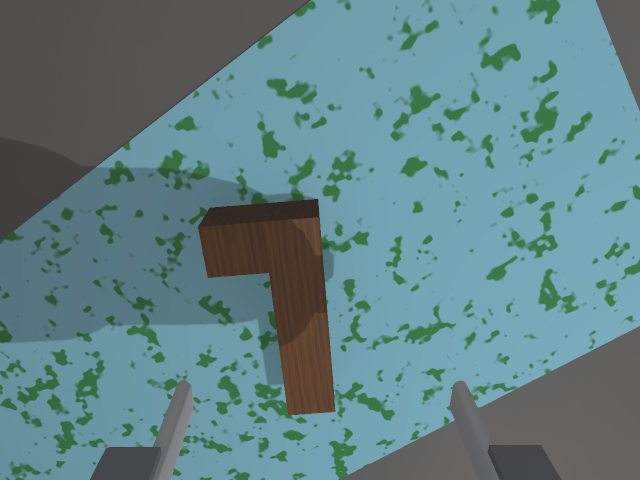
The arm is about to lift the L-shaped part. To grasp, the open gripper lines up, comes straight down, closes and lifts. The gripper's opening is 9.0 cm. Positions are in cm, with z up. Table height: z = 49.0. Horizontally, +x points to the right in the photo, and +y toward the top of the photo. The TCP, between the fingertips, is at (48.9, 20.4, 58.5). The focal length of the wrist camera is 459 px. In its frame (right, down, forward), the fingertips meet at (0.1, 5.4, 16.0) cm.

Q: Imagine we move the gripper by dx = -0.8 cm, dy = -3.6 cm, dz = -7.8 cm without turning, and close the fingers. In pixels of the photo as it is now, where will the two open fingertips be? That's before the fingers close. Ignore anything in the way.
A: (218, 346) and (386, 346)

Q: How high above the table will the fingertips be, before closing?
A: 1.7 cm

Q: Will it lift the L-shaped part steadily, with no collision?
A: Yes
